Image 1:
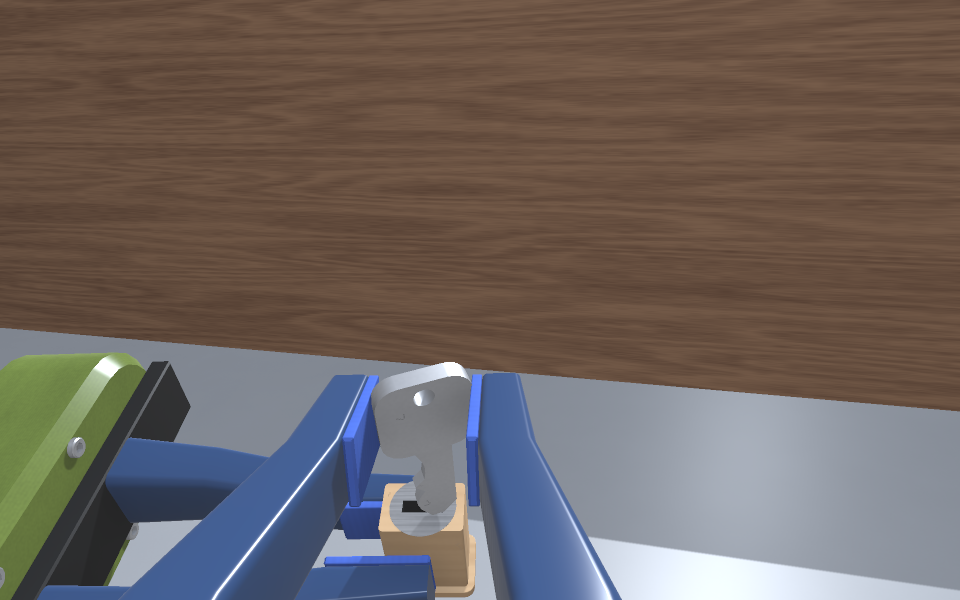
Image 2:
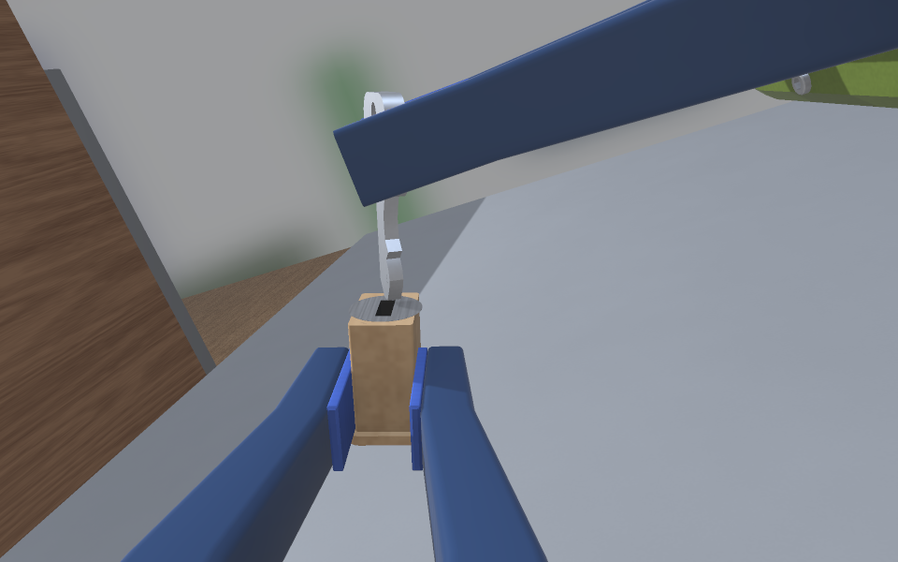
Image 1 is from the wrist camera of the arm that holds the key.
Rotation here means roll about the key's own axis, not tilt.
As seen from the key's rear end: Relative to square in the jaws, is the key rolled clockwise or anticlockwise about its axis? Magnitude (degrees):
Anticlockwise, 20°
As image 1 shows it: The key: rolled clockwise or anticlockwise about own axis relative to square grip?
Anticlockwise
